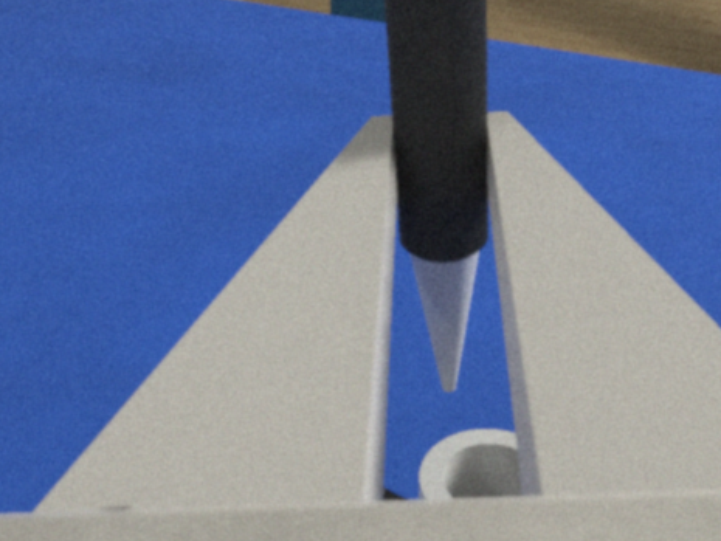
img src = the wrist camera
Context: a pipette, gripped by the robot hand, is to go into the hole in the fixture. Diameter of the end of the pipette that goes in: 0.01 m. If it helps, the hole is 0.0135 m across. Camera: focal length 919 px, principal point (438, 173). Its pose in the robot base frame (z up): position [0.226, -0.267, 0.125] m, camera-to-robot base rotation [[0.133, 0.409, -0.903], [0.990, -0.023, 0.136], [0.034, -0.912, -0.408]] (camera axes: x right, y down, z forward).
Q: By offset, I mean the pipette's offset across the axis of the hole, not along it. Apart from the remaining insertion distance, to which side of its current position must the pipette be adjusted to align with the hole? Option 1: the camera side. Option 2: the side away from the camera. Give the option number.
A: 1

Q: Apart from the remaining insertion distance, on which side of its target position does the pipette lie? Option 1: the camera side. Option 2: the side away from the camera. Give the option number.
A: 2

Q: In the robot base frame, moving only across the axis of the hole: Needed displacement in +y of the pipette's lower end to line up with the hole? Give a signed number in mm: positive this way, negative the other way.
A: 3

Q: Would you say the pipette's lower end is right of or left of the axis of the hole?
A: Left

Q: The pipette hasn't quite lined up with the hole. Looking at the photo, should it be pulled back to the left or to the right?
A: It should be pulled back to the right.

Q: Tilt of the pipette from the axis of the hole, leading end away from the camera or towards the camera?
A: Away

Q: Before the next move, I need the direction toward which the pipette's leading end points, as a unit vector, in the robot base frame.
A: [-0.08, 0.08, -0.99]

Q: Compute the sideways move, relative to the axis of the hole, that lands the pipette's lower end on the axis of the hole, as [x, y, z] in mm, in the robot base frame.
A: [17.5, 3.5, 0.0]

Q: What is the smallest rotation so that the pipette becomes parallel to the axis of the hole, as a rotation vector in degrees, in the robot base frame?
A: [-4, -4, 0]

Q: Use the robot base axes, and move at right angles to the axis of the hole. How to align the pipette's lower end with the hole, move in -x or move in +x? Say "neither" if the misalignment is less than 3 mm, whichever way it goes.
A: +x

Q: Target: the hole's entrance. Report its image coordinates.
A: (492, 477)

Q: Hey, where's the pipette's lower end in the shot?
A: (448, 387)

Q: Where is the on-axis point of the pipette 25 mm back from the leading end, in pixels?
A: (444, 249)

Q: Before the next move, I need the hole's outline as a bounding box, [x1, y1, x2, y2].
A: [442, 443, 542, 514]

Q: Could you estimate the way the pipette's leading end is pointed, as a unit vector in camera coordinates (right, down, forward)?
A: [0.03, 0.87, 0.48]

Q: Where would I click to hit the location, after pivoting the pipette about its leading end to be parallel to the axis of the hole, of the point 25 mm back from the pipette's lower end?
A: (455, 241)

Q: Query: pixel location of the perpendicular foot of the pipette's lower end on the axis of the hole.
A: (493, 467)

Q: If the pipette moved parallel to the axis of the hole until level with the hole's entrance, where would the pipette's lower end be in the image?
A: (448, 397)
